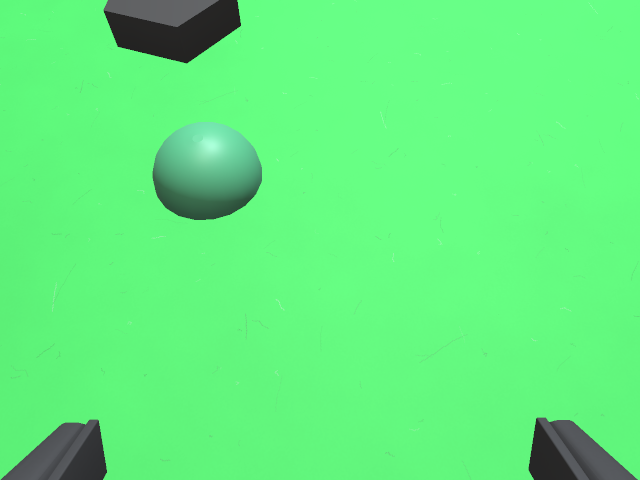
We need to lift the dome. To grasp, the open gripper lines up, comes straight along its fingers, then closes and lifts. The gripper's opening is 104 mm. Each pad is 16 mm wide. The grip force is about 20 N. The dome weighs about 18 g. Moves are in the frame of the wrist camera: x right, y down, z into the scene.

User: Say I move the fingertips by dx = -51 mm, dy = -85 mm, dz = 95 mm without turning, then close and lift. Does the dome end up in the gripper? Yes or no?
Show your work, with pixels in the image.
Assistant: Open fingertips: (85, 159) and (322, 158)
Their height above the table: 12 mm
Way in: clear.
The fingers overlap it by 17 mm from their tips.
Width at the pads: 45 mm
Once gripped, the pads press on it about 25° from head-on.
Weight: about 18 g
Center of mass: (205, 163)
The pads can hold that.
Answer: Yes

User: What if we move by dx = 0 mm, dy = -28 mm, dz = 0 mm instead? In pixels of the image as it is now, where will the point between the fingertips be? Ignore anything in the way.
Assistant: (318, 330)
